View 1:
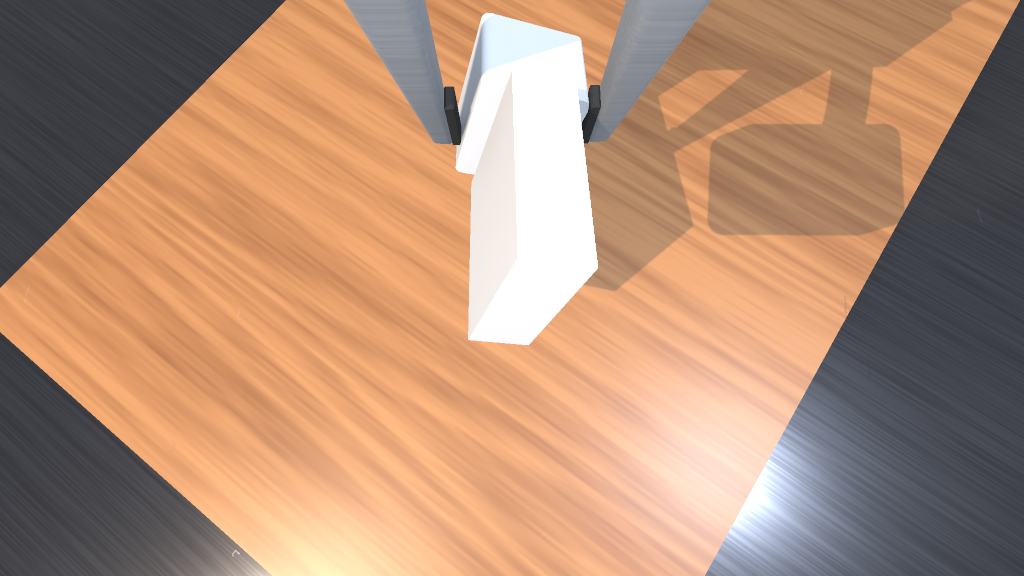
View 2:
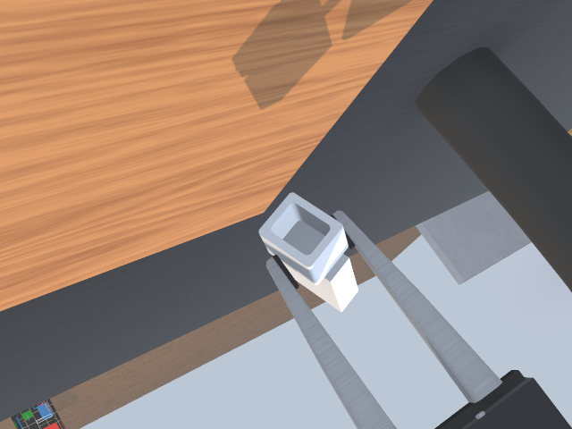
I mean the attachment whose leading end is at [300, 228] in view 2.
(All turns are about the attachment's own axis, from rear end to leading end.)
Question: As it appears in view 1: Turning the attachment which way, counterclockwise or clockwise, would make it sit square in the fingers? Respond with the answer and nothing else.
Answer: Counterclockwise
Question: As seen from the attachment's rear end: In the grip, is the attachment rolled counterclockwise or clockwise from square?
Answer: Clockwise
